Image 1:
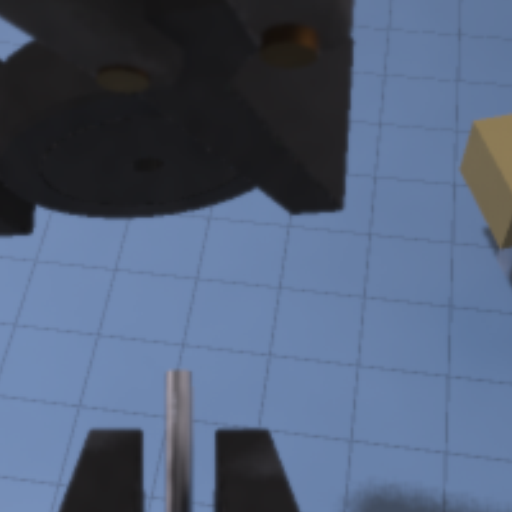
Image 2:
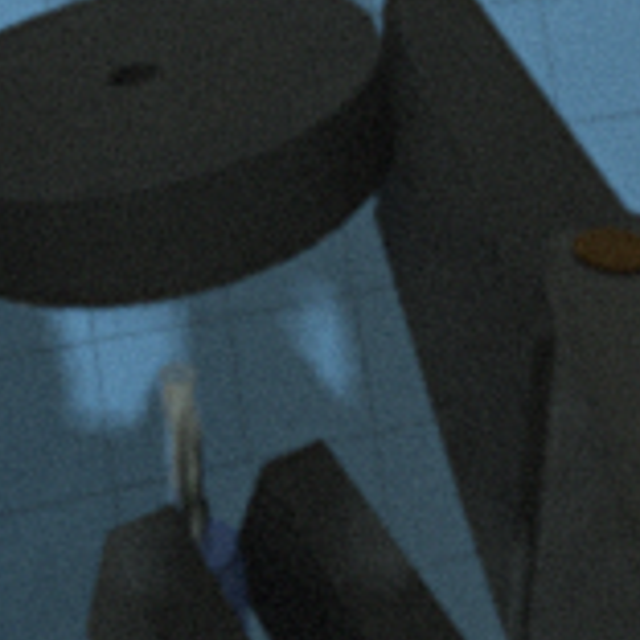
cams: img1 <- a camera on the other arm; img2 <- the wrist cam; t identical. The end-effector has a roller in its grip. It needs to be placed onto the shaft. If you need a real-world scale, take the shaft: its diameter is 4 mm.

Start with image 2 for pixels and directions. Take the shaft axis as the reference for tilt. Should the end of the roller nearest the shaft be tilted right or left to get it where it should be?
left
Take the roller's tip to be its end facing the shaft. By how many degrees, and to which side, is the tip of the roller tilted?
6° to the right
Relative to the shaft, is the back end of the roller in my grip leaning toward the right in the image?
No
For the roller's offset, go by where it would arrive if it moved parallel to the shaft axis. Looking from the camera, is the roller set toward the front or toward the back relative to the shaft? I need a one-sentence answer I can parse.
It is set toward the front.
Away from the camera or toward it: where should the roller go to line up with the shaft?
Away from it
